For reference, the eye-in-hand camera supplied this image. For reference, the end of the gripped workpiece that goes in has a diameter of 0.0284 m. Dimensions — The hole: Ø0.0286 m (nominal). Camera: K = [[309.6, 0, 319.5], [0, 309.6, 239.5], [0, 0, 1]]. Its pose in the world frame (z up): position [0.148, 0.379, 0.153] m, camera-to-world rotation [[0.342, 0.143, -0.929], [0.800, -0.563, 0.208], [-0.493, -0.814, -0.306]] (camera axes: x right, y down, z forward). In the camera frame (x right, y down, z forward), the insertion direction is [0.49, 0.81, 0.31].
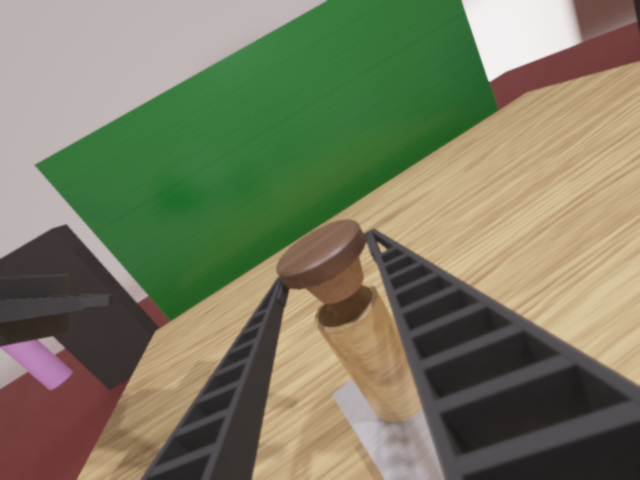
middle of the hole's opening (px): (344, 304)
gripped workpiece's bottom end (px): (341, 286)
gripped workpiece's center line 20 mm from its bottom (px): (319, 250)
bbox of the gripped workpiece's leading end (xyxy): [319, 270, 363, 303]
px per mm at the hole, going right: 2.1
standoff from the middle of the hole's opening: 12 mm
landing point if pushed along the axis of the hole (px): (353, 306)

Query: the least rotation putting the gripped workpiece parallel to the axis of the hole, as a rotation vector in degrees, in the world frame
[0, 0, 0]

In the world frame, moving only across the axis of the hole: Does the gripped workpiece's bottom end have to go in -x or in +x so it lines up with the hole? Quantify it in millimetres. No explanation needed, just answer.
-x, 6 mm

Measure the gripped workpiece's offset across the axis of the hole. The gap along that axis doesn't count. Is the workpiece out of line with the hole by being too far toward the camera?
Yes

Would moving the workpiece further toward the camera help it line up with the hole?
No

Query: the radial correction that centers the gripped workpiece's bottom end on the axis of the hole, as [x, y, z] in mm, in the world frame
[-5.6, -2.1, 0.0]
